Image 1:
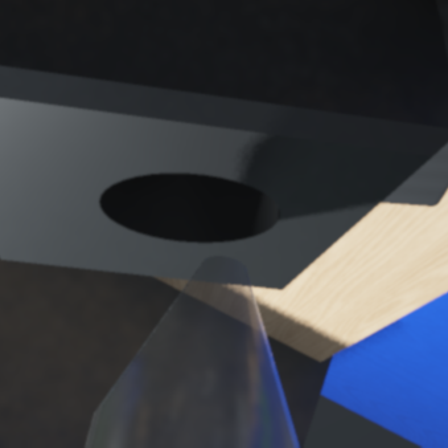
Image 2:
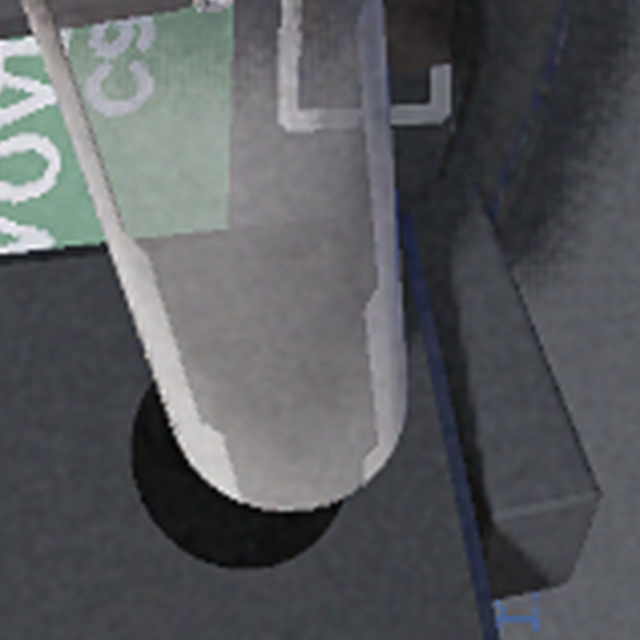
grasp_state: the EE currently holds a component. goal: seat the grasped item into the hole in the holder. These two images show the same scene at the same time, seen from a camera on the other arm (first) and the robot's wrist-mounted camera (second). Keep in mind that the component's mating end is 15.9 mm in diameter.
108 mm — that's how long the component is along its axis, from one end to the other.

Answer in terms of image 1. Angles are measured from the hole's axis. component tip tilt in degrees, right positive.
7

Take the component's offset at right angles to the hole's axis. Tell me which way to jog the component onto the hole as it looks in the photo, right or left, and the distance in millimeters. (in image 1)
Left, 3.5 millimeters

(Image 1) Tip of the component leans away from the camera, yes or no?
Yes

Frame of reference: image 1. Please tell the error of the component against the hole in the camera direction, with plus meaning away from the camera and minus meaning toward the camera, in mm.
+2.5 mm

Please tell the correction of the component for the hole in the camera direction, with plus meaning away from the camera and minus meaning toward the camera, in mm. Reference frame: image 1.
-2.5 mm

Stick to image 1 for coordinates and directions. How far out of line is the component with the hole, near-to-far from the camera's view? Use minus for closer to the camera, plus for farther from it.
+2.5 mm
